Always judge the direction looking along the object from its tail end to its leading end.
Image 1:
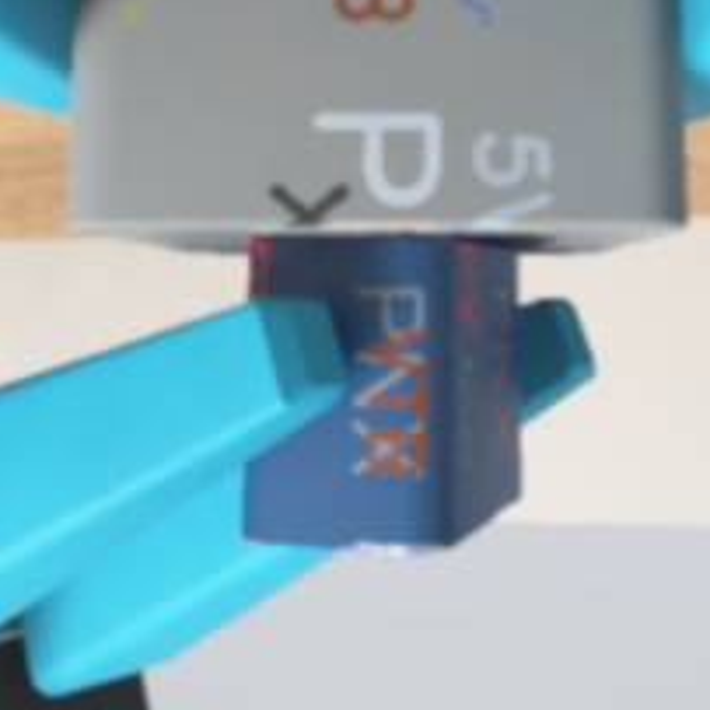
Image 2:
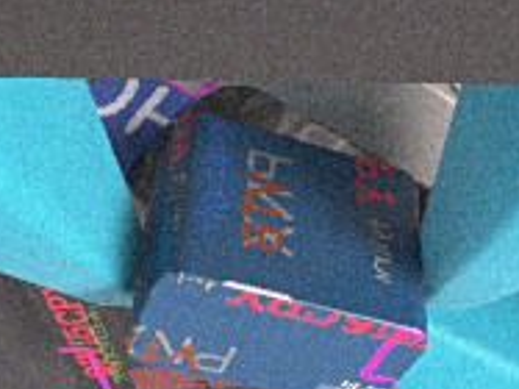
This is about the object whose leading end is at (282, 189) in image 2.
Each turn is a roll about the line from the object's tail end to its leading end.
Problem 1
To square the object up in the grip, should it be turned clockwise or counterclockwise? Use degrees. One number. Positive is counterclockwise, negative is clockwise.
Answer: +20.9

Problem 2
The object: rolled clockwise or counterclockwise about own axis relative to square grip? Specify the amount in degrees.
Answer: clockwise, 20.9 deg
